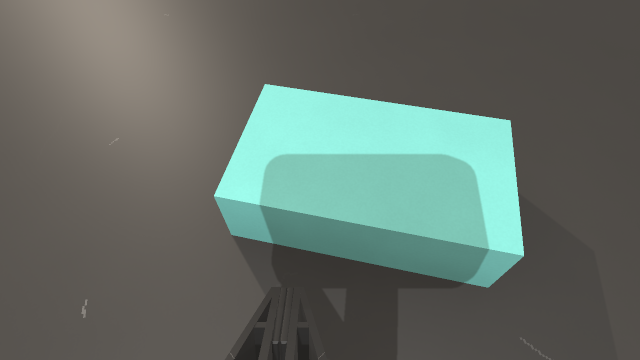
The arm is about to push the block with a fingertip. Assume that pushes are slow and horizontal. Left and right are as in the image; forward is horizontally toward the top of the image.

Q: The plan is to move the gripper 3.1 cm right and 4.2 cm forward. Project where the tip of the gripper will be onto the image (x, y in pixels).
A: (379, 188)

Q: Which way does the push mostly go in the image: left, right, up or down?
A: up

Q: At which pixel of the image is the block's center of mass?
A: (368, 178)

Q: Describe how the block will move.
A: It slides, and turns counterclockwise by about 15° (seen from above).

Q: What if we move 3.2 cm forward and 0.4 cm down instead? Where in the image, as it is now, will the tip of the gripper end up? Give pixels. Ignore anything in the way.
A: (293, 218)
